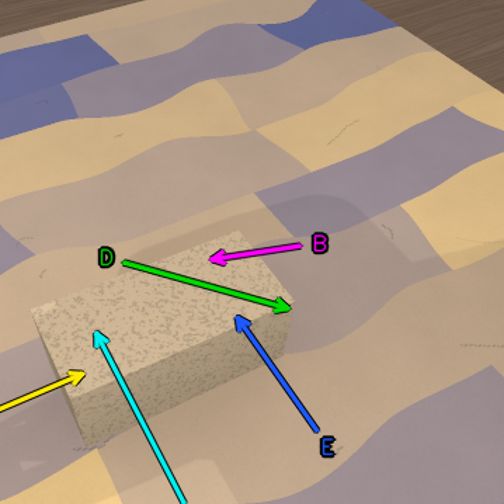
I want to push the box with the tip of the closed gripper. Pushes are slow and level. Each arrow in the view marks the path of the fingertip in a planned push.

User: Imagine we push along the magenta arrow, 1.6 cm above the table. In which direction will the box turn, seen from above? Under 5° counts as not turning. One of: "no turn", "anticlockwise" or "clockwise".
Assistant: anticlockwise
